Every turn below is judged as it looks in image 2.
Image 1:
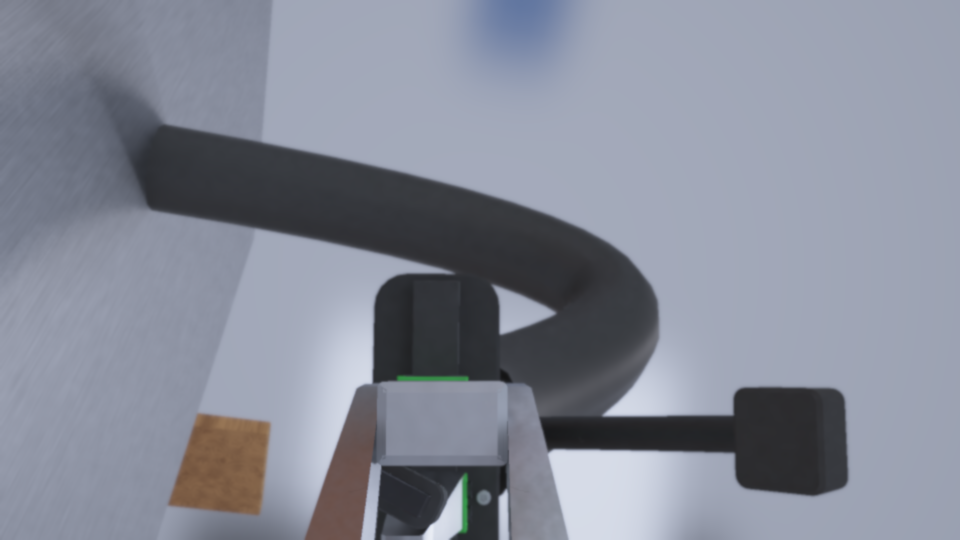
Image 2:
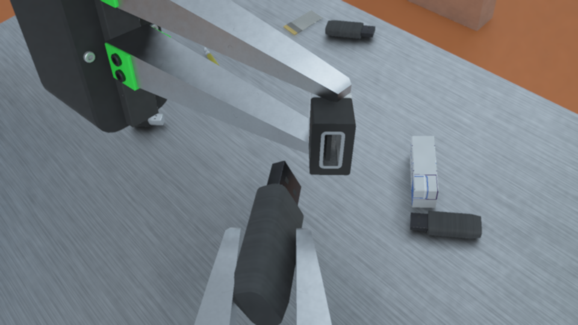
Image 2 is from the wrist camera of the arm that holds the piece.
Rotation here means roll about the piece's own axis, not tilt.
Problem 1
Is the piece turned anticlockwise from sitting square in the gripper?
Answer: yes
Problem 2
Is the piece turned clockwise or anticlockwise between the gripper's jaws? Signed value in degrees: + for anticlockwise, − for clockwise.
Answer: +26.7
